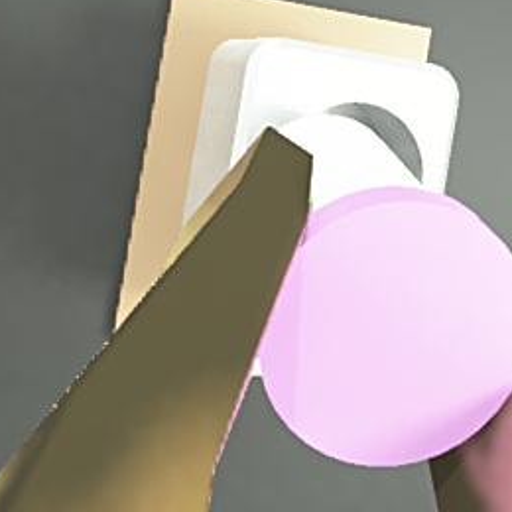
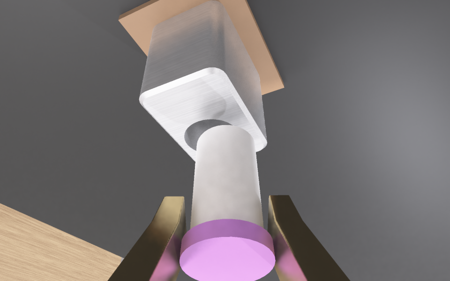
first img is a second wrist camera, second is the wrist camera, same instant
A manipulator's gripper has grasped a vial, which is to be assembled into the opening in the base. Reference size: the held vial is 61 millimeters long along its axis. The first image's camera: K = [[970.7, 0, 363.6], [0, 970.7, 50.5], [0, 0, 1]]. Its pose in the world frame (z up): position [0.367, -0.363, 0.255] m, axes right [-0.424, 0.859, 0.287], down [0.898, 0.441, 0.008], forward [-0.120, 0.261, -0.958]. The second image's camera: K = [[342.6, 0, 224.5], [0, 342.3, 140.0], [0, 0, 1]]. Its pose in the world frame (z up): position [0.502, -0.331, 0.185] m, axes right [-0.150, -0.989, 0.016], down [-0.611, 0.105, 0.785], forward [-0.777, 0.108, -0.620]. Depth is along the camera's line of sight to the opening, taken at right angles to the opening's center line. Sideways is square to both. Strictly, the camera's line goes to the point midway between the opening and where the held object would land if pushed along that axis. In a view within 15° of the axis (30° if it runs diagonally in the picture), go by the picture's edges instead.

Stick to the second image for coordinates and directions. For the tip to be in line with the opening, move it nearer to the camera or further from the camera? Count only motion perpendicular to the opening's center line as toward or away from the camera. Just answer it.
further
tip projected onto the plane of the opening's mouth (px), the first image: [307, 182]
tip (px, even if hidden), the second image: [225, 145]
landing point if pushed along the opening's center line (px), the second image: [225, 129]
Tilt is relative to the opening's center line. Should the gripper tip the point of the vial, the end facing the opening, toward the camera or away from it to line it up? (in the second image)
Toward the camera
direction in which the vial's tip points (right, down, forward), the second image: [-0.01, -0.67, 0.74]
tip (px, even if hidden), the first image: [320, 190]
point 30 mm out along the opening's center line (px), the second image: [211, 188]
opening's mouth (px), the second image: [211, 137]
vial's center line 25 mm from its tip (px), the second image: [226, 185]
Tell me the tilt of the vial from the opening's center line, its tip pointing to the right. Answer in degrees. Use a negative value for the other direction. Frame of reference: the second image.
1
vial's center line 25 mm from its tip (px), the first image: [345, 236]
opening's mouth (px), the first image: [354, 174]
